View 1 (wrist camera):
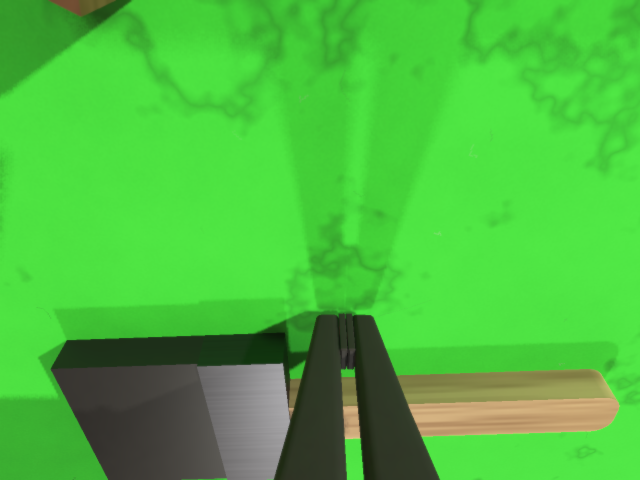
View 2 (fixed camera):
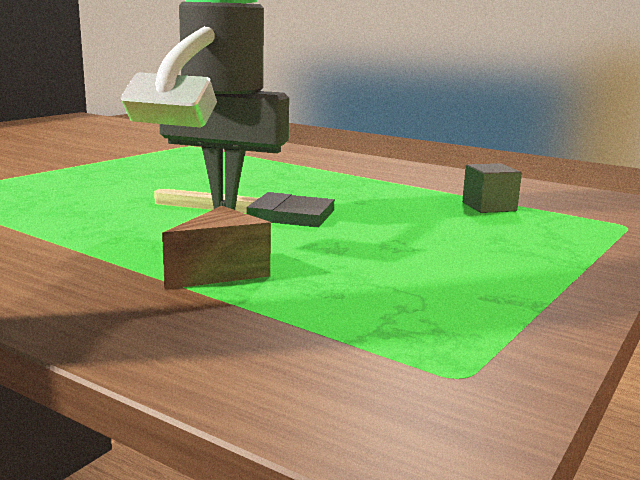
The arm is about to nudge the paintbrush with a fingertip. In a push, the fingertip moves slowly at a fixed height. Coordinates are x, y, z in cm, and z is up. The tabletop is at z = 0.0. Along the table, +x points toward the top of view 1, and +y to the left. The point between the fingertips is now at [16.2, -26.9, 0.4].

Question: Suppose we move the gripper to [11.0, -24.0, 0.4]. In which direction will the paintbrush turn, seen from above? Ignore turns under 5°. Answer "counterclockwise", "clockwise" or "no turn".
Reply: no turn

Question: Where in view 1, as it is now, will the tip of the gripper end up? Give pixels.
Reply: [259, 426]

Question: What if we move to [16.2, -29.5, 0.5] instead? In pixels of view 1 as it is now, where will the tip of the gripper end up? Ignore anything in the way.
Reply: [429, 323]

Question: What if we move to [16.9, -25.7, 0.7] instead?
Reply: [303, 312]

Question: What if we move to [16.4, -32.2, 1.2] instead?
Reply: [526, 336]
